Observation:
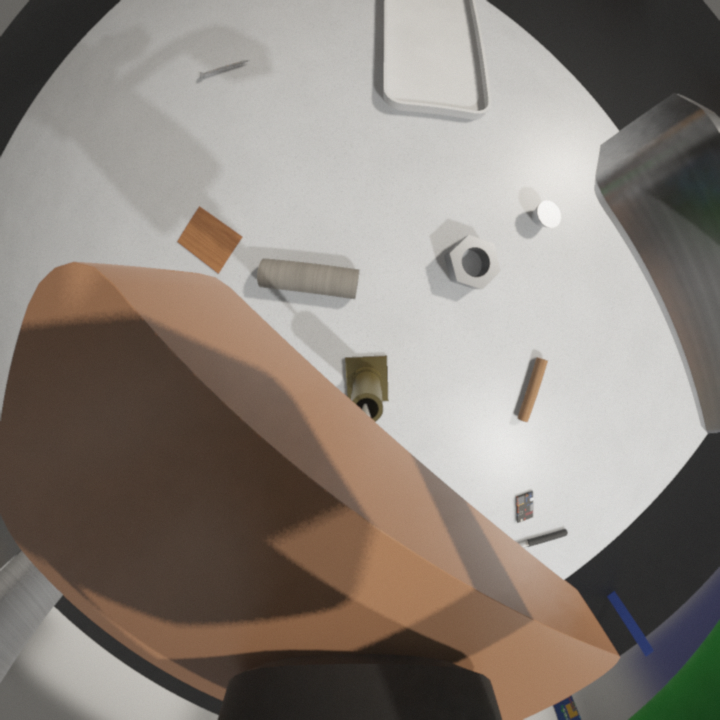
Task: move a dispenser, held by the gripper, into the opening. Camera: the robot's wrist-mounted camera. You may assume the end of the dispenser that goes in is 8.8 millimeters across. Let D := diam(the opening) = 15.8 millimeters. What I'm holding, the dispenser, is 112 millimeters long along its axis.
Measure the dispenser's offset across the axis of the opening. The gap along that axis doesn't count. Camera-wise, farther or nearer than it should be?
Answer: Nearer
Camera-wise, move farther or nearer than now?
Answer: Farther
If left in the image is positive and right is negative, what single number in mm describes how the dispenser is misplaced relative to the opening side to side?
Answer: +1.1 mm
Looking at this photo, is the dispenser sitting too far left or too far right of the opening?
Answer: It's sitting too far left.
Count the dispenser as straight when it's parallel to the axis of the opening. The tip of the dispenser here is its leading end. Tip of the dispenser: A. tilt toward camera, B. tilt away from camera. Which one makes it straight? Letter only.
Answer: A
